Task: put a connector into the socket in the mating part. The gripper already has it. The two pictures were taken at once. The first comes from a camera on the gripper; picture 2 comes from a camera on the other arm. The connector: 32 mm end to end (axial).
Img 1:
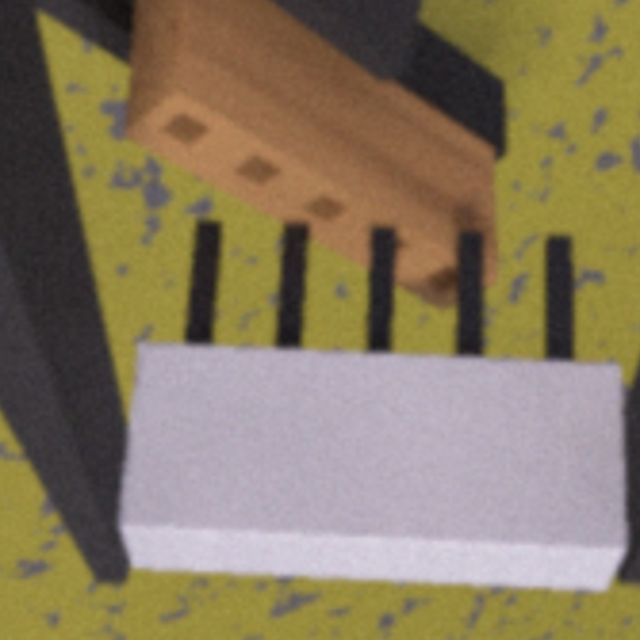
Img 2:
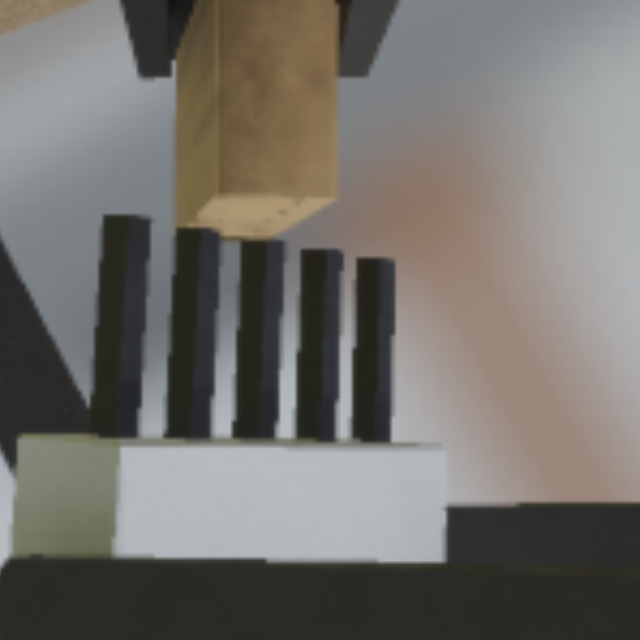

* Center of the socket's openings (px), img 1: (324, 213)
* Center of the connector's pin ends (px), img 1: (383, 234)
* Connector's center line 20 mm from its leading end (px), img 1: (375, 428)
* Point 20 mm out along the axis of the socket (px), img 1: (321, 405)
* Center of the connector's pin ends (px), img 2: (263, 239)
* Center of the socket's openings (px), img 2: (243, 222)
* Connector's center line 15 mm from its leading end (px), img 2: (254, 442)
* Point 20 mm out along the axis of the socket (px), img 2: (242, 507)
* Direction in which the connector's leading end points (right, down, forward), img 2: [0.05, -0.97, 0.22]
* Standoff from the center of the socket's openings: 0.8 mm
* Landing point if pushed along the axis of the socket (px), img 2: (263, 229)
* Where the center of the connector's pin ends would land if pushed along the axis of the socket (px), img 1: (383, 227)
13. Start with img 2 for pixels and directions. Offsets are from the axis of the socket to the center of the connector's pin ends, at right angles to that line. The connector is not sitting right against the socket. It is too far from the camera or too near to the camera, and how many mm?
Too far from the camera, by 5.6 mm.
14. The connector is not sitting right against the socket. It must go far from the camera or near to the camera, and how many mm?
Near to the camera, by 5.6 mm.
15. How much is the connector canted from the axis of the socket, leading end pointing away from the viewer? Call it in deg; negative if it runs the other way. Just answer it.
1
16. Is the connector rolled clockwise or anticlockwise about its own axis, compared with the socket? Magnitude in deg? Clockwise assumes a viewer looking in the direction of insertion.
43° anticlockwise
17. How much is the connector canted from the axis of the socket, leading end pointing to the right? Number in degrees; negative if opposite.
2
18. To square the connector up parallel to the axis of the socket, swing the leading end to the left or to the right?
Left
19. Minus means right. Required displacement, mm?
1.5 mm
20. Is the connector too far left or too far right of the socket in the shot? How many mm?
Right, 1.5 mm
